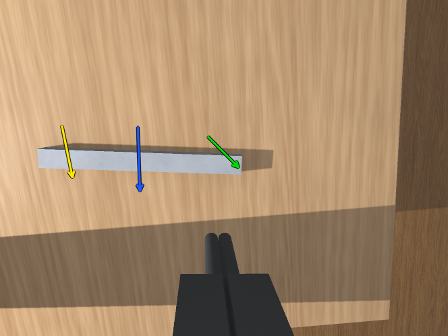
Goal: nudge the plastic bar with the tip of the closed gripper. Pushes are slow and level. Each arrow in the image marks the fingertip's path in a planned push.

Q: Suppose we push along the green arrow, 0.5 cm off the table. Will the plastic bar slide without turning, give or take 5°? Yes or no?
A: No
